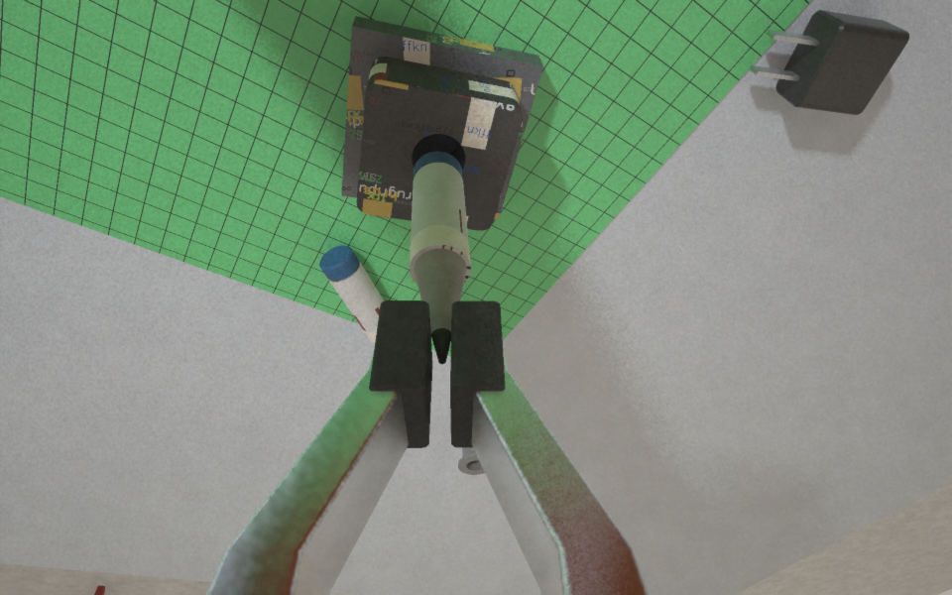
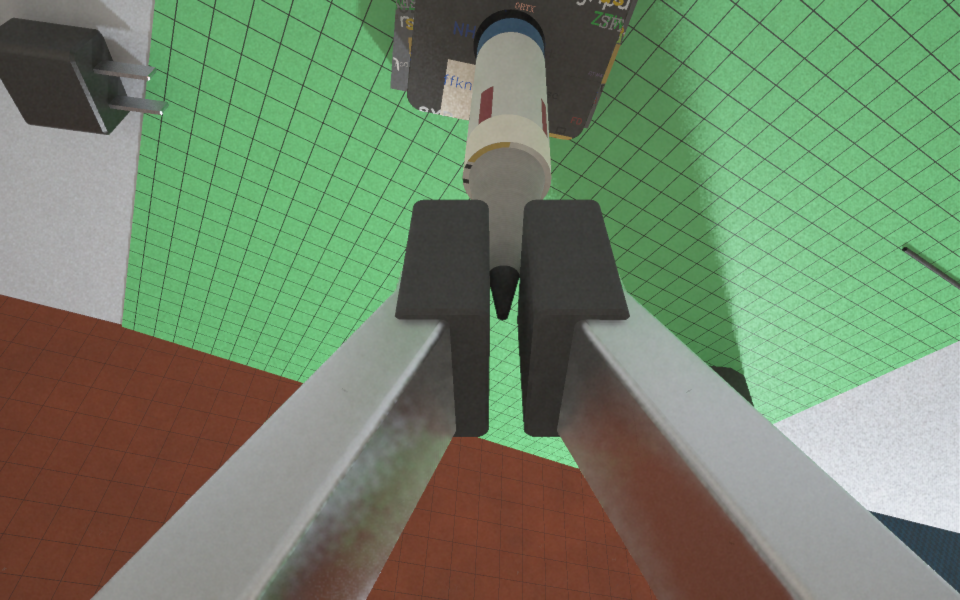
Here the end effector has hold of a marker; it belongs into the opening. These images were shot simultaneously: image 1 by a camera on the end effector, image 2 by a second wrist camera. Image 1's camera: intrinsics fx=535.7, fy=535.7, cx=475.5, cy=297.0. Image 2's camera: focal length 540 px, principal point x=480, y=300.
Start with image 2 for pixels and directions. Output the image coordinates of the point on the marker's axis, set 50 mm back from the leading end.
x=507, y=169
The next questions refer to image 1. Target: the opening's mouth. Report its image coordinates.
x=438, y=159
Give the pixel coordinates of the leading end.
x=437, y=172
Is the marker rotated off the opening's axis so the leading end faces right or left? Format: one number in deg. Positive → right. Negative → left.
0
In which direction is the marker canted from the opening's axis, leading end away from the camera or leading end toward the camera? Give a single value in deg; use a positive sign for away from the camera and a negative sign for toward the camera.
0
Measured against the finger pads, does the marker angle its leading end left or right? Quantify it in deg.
Left, 3°
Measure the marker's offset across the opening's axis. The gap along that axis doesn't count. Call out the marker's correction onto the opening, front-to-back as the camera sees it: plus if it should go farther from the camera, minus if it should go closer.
-1.8 mm
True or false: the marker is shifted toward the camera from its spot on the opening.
False
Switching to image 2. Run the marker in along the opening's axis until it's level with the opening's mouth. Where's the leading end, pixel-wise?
x=511, y=40
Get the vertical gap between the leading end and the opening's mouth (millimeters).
6.1 mm
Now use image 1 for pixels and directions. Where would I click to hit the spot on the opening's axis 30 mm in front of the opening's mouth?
x=439, y=205
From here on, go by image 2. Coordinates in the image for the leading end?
x=510, y=51
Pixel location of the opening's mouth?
x=509, y=47
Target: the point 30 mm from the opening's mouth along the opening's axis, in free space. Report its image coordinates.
x=507, y=107
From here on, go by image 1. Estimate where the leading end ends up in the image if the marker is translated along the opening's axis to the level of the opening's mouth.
x=437, y=163
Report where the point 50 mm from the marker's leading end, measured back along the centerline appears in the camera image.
x=440, y=261
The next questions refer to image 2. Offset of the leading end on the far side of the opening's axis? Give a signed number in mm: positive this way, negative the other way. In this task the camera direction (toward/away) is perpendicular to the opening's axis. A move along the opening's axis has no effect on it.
-1.8
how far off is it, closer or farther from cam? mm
closer, 1.8 mm
